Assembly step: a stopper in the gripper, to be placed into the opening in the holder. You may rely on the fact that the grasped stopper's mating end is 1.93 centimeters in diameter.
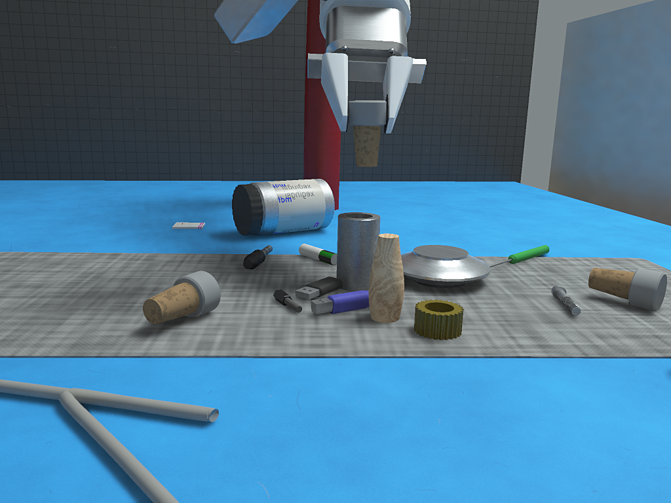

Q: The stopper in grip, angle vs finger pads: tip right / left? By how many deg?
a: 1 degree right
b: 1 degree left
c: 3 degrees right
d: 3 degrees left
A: c

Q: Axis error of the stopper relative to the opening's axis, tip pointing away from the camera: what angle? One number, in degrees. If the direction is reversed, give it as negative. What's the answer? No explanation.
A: 2
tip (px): (366, 165)
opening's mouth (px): (359, 215)
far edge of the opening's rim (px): (359, 213)
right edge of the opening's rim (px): (372, 216)
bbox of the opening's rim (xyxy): [345, 213, 372, 218]
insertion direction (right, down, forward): [-0.02, 0.97, 0.25]
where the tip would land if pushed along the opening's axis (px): (364, 215)
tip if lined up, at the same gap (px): (360, 165)
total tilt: 2 degrees
